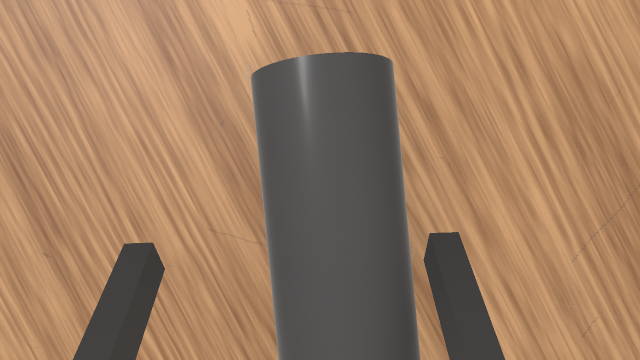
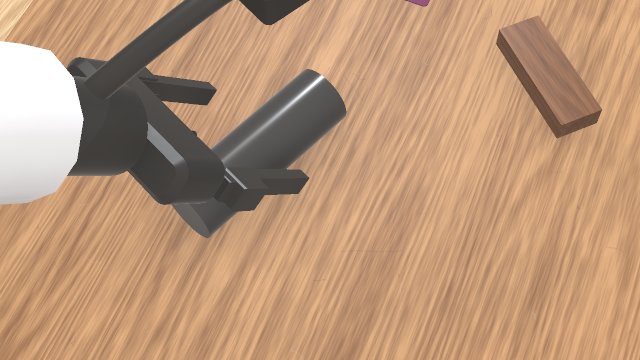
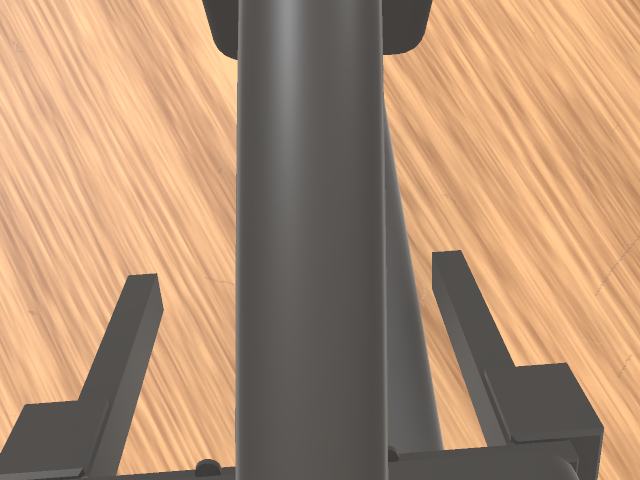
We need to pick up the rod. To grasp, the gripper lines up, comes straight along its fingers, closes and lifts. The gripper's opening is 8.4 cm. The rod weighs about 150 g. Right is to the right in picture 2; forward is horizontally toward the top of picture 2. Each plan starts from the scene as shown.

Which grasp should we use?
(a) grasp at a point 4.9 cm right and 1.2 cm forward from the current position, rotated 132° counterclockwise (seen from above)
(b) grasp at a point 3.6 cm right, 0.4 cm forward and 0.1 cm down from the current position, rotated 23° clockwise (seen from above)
(b)

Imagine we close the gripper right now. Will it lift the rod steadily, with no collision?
Yes.

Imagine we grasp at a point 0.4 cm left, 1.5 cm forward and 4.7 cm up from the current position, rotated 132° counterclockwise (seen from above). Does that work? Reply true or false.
false

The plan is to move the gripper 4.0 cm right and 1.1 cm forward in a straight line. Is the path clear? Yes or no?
Yes

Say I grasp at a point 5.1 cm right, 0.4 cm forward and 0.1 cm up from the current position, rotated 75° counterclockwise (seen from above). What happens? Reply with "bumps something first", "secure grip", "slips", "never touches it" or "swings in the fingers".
bumps something first

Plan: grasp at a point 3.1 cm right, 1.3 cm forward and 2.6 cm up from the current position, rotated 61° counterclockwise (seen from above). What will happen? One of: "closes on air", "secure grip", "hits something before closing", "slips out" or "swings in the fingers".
slips out

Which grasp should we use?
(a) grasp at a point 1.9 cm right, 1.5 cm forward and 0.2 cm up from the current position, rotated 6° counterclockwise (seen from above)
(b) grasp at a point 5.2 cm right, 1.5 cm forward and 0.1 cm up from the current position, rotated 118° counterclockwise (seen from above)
(a)

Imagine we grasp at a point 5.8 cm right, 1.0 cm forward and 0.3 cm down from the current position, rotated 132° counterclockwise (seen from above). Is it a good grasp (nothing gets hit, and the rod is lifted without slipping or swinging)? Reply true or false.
false

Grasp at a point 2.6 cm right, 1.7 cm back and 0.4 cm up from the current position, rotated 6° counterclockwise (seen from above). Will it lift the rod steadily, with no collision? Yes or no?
Yes

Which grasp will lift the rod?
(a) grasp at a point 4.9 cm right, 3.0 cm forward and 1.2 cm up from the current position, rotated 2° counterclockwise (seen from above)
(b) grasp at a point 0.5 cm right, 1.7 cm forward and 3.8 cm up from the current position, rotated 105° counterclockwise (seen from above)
(a)

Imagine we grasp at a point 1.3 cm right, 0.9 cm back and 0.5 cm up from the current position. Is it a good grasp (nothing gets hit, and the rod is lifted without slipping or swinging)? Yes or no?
Yes

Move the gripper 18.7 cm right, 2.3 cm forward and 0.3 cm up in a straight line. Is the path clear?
No.
